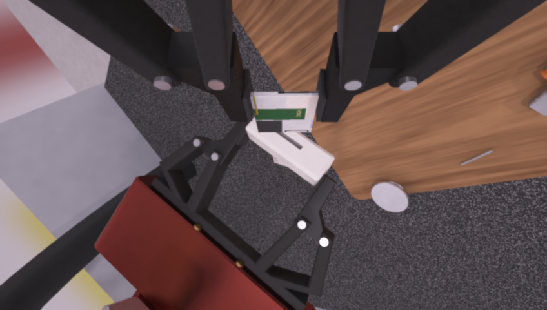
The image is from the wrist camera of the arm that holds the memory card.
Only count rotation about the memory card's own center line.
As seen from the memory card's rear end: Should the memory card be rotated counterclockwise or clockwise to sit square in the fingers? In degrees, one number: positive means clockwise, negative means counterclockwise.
+1
